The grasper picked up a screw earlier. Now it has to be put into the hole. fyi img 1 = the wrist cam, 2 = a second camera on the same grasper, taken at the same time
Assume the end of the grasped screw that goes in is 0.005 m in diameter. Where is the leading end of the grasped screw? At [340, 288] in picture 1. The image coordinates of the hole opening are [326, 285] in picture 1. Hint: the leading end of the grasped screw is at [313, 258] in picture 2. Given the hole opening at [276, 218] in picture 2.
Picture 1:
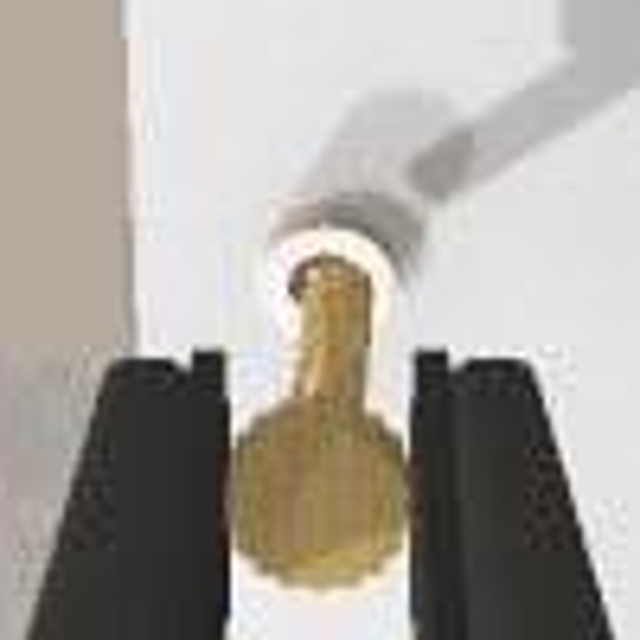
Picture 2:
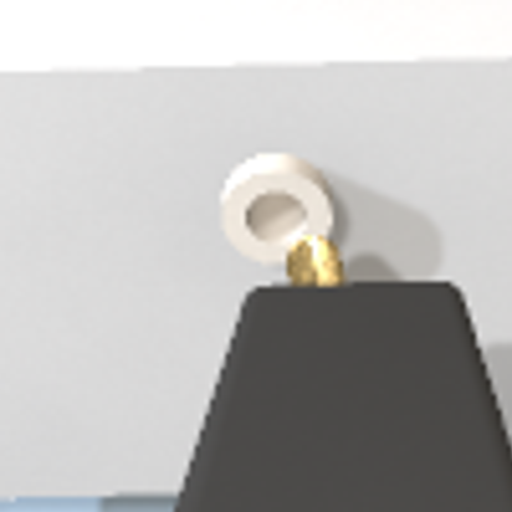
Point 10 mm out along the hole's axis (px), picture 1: [326, 365]
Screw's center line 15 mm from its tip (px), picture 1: [328, 395]
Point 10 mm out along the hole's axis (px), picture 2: [273, 279]
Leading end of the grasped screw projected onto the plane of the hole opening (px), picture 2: [314, 226]
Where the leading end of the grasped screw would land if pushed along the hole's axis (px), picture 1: [339, 247]
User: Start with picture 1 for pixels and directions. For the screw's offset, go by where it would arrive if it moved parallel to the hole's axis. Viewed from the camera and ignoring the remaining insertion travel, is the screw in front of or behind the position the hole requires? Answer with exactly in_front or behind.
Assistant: in_front
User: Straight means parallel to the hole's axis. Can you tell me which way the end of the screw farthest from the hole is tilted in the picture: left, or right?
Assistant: Left
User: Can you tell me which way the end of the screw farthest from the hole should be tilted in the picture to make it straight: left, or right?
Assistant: Right
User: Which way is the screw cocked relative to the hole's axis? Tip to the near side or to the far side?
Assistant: Far side
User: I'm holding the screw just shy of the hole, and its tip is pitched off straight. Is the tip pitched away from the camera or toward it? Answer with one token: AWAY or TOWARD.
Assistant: AWAY
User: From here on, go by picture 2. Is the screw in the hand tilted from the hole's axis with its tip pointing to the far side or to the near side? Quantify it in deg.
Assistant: Unclear from this view: probably between 7 degrees to the near side and 24 degrees to the far side. A closer look or another angle would help.
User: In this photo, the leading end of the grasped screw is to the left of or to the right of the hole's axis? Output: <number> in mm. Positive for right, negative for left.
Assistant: 3.5
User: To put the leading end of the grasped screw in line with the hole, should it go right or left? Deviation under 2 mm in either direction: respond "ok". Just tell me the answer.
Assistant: Left
